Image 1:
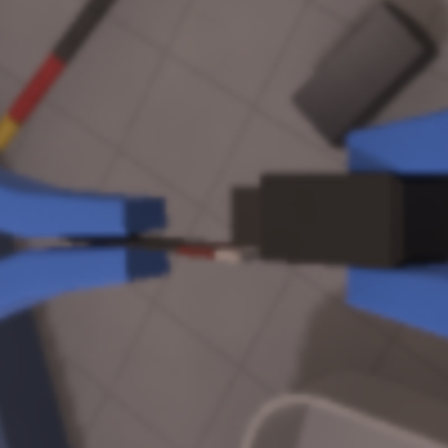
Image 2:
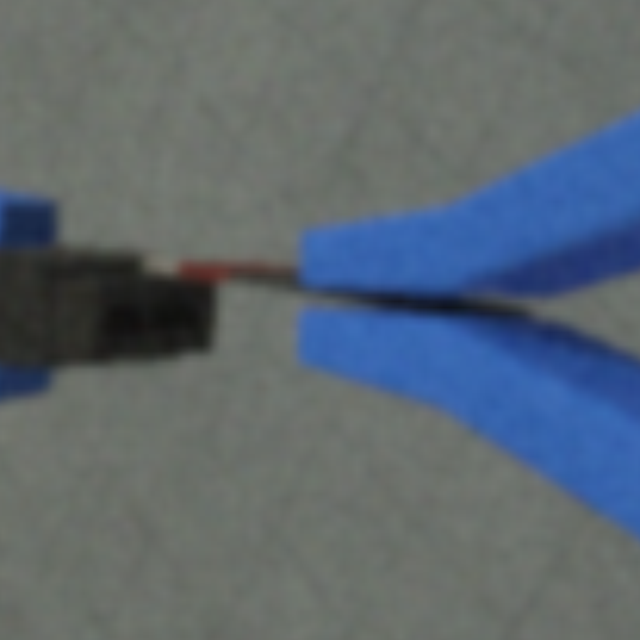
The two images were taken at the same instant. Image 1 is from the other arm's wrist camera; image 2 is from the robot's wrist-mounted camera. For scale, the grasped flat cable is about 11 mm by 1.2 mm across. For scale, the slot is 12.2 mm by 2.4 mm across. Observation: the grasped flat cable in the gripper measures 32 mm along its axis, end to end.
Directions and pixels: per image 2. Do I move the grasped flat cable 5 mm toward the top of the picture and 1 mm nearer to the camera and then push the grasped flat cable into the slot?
Not yet. That move goes the wrong way. Tilt the grasped flat cable's tail end 3° toward the top of the picture, pivoting on its tip. Shift the grasped flat cable 5 mm toward the bottom of the picture and 1 mm nearer to the camera. Then push it straight in.
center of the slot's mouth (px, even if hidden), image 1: (270, 214)
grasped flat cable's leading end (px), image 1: (266, 254)
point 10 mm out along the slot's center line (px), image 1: (207, 212)
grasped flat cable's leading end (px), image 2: (186, 262)
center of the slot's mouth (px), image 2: (157, 317)
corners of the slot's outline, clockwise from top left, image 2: (111, 306), (202, 303), (201, 328), (110, 333)
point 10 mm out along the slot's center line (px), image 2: (241, 329)
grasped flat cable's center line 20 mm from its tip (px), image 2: (364, 292)
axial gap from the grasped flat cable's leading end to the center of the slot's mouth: 2 mm
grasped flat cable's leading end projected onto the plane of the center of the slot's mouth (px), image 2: (172, 260)
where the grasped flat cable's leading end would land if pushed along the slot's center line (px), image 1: (277, 255)
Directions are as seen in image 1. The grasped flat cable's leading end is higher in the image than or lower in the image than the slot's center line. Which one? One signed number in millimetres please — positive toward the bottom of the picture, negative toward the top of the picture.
5
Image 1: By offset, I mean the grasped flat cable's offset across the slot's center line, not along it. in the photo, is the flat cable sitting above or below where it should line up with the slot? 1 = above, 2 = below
2
